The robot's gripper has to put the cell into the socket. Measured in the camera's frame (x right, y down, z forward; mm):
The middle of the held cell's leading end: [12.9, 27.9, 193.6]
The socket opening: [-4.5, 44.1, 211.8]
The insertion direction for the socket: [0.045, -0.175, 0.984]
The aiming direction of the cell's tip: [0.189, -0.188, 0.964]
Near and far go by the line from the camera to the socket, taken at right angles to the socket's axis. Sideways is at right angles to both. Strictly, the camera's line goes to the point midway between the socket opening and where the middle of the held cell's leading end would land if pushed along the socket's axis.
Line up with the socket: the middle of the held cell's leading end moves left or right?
left
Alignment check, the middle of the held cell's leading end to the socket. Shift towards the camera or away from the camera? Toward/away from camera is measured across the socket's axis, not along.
away
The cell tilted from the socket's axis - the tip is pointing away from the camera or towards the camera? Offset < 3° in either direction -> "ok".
ok
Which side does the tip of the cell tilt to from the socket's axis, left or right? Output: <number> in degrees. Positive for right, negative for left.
8
